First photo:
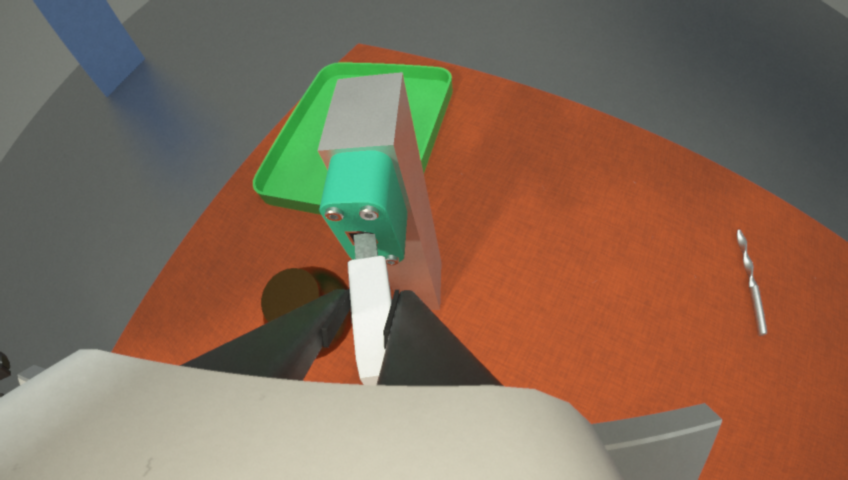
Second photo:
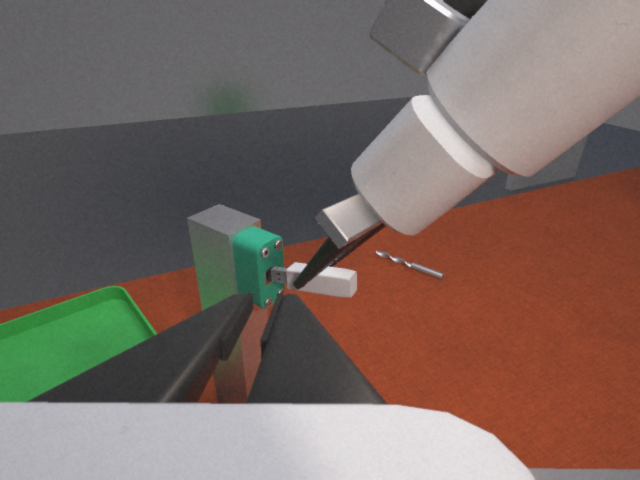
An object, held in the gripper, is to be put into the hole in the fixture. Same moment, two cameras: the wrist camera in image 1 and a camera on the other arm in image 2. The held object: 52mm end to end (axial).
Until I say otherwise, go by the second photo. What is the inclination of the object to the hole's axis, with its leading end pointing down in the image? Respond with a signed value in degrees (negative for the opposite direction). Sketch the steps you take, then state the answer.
Leading end at [274, 273]
50 mm back along its center line: [350, 283]
If it were straight, that would be at [341, 303]
The difference has a component of 22.1 px up in the image
At about 1.8 px/mm, that's 22.1 / 1.8 = 12.3 mm
Its rear end leans asin(12.3 / 50) = 14° that way, so its leading end points down in the image
So: 14
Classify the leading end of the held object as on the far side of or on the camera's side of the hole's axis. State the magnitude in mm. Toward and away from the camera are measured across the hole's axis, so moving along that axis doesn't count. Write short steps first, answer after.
The second photo: leading end at [274, 273], hole at [270, 275]
The first photo: leading end at [365, 239], hole at [362, 238]
Let g be the gap along the axis, d the offset away from the second photo's camera, and s the offset downward in the second photo
s ≈ -2.0 mm
In the second photo it looks 1.3 mm out along the axis: 0.81 g + 0.58 d = 1.3
In the first photo it looks 1.3 mm across the axis (right is positive): 0.91 d - 0.42 s = 1.3
Solving: g = 1.2 mm, d = 0.5 mm
So: 0.5 mm to the far side
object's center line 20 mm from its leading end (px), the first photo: [370, 288]
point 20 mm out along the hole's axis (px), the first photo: [355, 290]
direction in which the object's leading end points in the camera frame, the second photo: [-0.91, -0.09, 0.41]
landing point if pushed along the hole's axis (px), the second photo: [272, 272]
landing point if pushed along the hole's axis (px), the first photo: [366, 236]
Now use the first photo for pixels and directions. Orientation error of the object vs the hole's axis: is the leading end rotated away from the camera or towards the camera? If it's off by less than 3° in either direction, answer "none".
away
